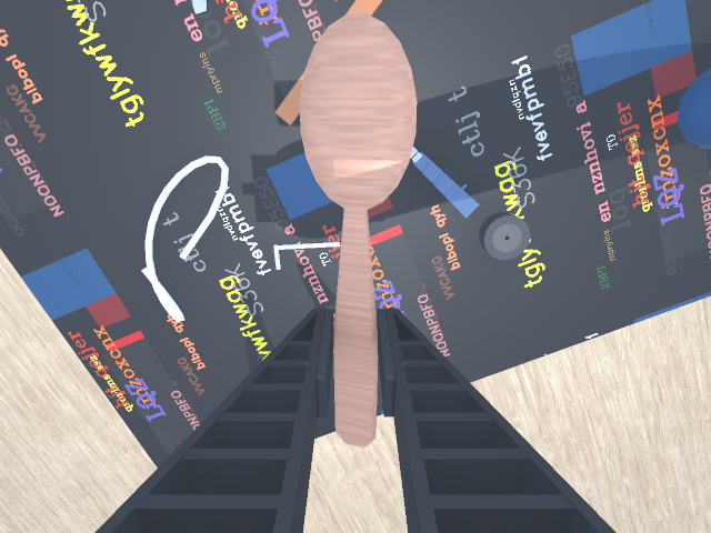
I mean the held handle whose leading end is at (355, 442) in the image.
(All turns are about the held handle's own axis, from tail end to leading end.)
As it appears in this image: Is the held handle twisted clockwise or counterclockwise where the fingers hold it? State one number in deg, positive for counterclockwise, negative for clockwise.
-19
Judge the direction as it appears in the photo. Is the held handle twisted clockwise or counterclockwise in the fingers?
clockwise
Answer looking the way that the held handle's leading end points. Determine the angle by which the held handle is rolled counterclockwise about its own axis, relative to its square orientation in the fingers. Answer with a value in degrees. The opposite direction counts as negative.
-19
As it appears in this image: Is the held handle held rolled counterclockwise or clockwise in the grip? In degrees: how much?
19 deg clockwise
